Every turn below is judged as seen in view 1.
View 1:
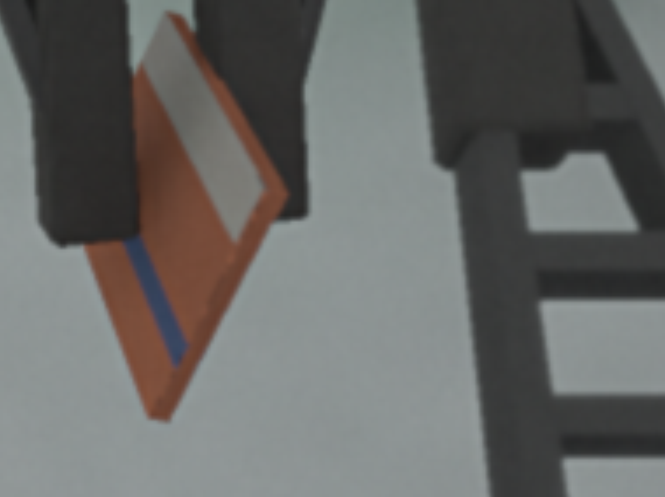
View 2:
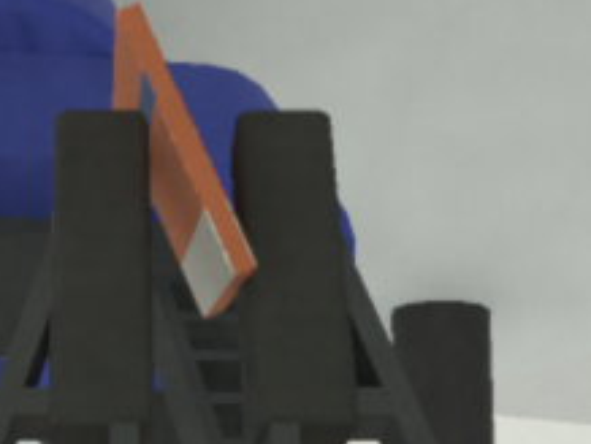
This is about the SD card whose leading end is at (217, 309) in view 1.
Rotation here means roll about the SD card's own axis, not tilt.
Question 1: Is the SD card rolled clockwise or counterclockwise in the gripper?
Clockwise
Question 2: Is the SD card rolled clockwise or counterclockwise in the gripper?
Clockwise
